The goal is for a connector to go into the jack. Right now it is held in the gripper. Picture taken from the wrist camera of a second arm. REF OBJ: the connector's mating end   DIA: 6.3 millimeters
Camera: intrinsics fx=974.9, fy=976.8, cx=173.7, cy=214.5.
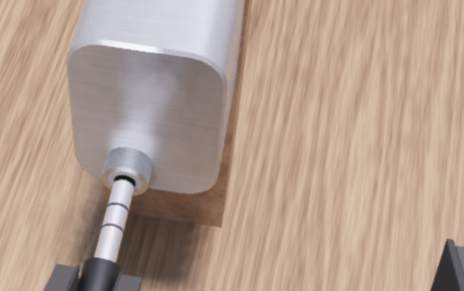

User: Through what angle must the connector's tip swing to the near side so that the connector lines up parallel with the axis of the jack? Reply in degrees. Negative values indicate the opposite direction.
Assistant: +1

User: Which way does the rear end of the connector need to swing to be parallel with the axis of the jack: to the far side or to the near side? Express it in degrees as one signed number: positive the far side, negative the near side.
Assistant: +1

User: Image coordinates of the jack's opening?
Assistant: (124, 181)

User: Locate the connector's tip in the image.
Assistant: (124, 184)

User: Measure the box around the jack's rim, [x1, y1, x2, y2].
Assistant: [113, 174, 136, 188]

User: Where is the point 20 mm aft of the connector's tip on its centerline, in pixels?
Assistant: (110, 239)

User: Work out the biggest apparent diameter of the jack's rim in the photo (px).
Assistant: 23

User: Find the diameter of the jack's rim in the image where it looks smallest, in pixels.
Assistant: 13

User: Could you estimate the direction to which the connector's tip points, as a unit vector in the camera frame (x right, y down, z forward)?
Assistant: [0.17, -0.81, 0.56]

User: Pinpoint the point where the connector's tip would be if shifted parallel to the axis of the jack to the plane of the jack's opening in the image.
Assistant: (124, 181)

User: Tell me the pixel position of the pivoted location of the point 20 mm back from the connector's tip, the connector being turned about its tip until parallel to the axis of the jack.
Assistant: (110, 239)
